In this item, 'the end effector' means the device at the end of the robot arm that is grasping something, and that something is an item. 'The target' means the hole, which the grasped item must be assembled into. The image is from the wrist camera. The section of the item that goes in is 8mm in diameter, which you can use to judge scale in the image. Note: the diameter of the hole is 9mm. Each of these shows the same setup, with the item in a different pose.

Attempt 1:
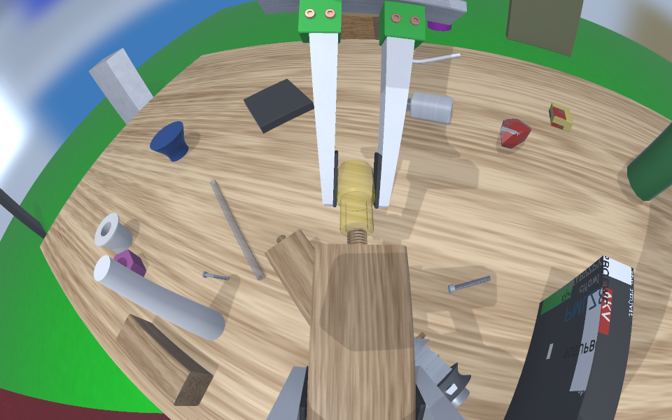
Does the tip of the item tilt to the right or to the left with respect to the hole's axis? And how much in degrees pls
0°
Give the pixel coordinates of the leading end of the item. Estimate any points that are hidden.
(356, 232)
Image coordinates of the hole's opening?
(356, 230)
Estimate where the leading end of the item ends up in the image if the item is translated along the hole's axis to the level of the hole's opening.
(356, 230)
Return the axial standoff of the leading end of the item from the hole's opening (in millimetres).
0.9

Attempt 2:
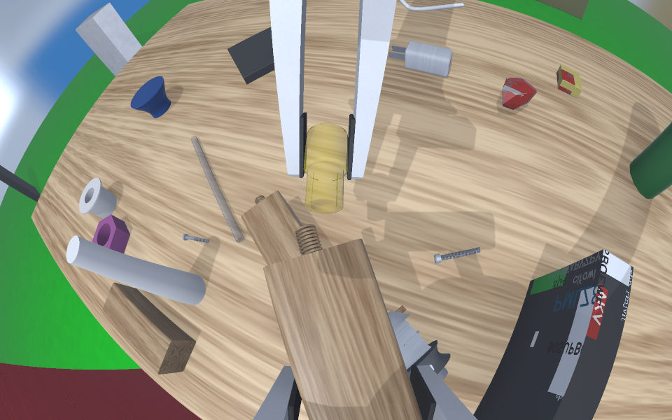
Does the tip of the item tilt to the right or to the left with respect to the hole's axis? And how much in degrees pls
19° left
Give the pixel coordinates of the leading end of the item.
(304, 228)
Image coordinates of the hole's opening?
(323, 207)
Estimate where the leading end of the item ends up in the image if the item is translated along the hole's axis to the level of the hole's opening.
(306, 210)
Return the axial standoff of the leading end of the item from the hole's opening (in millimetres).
6.9

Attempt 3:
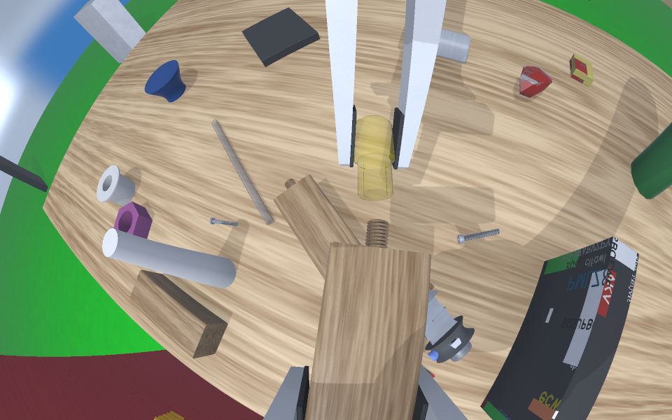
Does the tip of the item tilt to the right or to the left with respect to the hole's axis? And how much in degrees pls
6° right
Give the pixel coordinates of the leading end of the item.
(378, 222)
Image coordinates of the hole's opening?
(375, 195)
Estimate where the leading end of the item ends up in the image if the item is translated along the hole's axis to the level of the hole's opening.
(377, 192)
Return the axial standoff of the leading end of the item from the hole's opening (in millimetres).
11.7

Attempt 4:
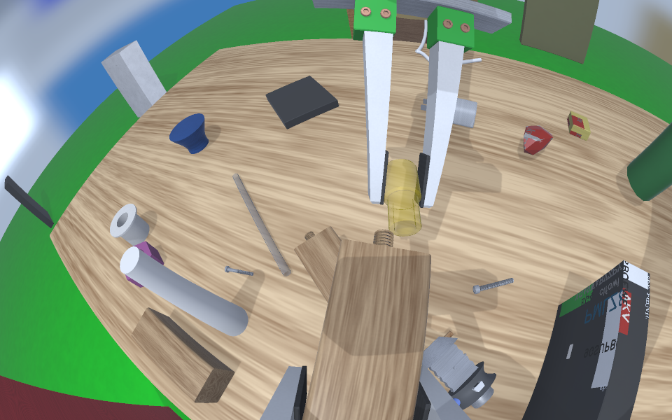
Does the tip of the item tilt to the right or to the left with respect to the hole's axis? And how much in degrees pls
7° right
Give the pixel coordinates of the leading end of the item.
(384, 234)
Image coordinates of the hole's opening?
(405, 228)
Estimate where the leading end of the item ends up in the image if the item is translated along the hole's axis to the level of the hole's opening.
(384, 227)
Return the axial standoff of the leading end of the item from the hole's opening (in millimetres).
3.1

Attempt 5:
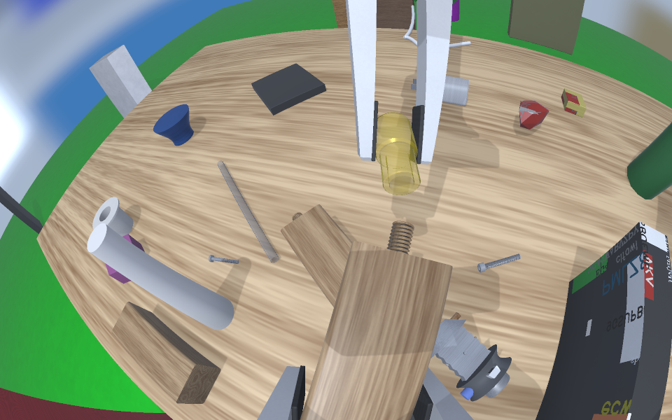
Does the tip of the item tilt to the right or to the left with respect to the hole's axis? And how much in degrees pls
19° right
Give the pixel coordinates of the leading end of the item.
(403, 224)
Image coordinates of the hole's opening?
(401, 184)
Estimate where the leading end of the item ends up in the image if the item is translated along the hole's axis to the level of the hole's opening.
(399, 196)
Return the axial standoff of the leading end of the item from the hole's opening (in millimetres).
12.1

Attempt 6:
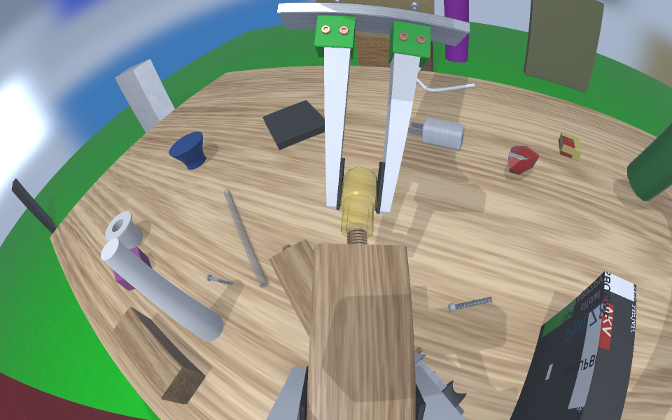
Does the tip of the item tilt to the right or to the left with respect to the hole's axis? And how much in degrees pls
5° left
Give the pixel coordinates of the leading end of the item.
(356, 232)
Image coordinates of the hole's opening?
(356, 231)
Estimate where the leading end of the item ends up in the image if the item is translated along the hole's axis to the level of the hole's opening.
(357, 226)
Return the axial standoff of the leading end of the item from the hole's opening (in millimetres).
3.1

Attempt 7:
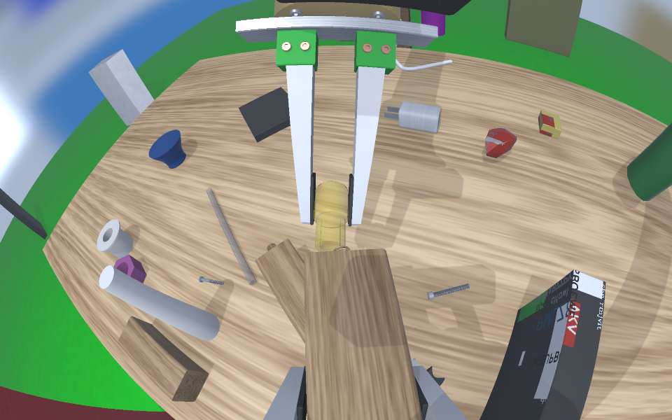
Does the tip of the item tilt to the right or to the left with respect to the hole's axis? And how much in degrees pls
5° left
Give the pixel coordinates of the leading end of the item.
(341, 251)
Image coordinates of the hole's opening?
(330, 247)
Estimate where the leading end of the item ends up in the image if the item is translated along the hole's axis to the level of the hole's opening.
(341, 247)
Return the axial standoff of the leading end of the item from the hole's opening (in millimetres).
1.9

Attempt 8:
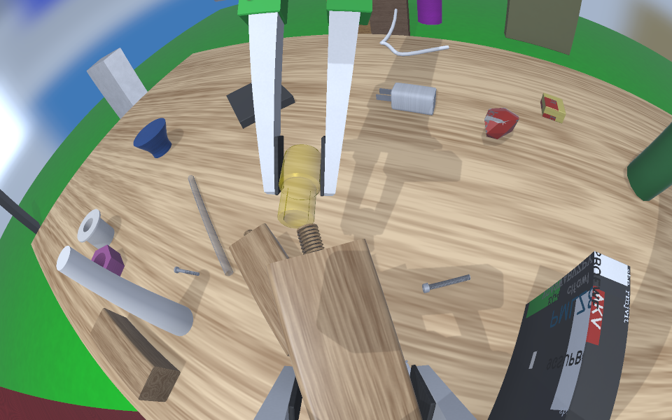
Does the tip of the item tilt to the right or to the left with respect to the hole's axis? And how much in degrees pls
19° left
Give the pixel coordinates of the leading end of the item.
(306, 227)
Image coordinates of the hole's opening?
(295, 219)
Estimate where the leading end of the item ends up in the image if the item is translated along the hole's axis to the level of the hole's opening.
(307, 220)
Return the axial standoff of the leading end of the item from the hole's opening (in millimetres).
3.3
